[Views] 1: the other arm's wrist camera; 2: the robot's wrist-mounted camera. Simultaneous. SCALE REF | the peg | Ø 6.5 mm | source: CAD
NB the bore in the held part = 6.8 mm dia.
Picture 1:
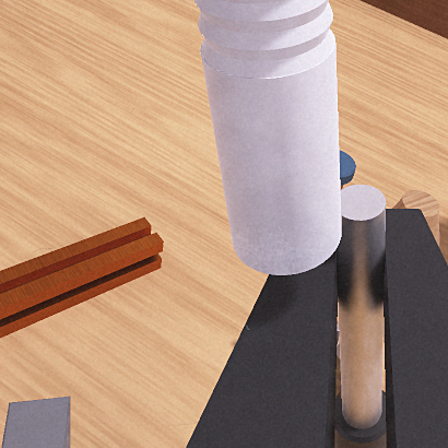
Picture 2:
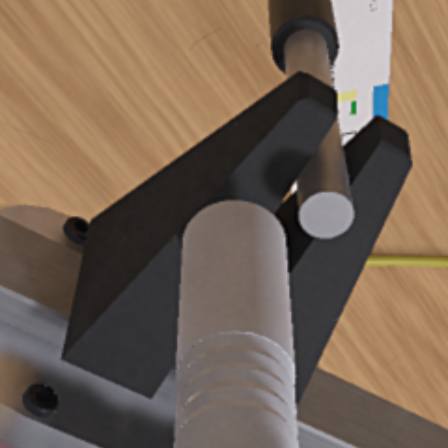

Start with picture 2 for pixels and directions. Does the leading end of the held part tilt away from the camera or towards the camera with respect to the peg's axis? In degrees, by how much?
0 degrees

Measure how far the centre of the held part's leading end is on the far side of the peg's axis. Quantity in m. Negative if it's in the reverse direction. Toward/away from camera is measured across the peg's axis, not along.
0.0014

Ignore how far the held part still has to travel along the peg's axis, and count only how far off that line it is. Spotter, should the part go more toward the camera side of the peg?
Yes

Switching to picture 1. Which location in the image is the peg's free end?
(359, 201)

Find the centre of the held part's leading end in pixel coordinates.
(287, 234)

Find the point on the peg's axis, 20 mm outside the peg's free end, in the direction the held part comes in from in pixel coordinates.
(358, 64)

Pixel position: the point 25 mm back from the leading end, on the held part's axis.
(268, 40)

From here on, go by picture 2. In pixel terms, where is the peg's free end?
(326, 215)

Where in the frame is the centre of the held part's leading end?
(234, 243)

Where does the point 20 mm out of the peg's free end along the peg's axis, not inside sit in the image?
(339, 317)

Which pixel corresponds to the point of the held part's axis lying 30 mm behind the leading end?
(235, 413)

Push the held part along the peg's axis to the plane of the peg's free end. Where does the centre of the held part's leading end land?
(234, 232)

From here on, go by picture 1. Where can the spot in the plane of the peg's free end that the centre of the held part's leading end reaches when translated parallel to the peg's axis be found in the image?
(288, 249)

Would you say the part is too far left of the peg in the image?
Yes
